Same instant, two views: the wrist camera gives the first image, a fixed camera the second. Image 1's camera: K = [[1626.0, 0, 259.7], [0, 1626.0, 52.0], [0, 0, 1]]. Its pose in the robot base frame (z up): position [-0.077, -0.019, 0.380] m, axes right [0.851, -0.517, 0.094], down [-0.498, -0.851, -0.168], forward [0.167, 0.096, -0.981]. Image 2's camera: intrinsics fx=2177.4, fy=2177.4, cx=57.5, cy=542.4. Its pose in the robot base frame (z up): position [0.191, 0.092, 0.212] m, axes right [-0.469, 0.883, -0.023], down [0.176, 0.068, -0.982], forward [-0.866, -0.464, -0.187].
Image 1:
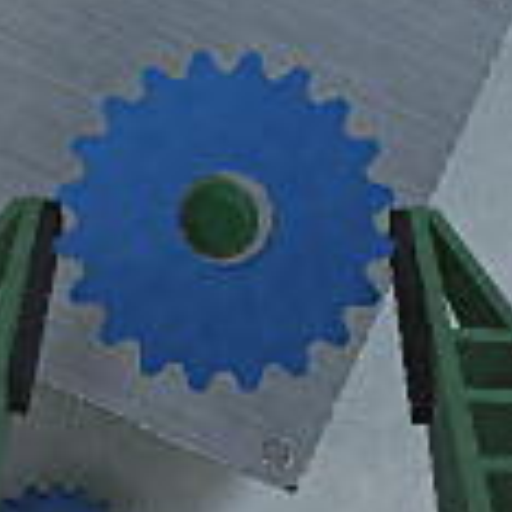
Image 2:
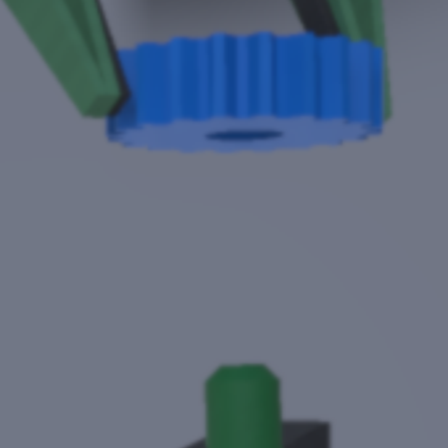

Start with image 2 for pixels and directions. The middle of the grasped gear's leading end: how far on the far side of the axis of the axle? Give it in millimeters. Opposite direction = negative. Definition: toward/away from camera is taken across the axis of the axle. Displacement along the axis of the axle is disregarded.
-1.5
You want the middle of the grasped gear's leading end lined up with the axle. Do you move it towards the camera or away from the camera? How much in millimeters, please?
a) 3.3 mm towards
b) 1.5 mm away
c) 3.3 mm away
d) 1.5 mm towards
b
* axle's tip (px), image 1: (220, 221)
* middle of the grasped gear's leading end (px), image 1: (225, 216)
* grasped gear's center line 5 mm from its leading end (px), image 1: (225, 218)
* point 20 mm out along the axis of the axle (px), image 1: (224, 230)
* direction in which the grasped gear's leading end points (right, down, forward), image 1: [-0.02, 0.06, 1.00]
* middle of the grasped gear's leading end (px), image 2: (244, 135)
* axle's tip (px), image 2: (241, 364)
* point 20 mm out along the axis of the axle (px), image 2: (236, 202)
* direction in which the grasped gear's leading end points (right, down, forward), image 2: [0.02, 1.00, 0.05]
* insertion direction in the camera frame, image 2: [0.04, 1.00, 0.06]
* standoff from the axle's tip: 28.0 mm
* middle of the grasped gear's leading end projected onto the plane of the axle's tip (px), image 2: (250, 364)
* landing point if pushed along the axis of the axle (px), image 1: (220, 206)
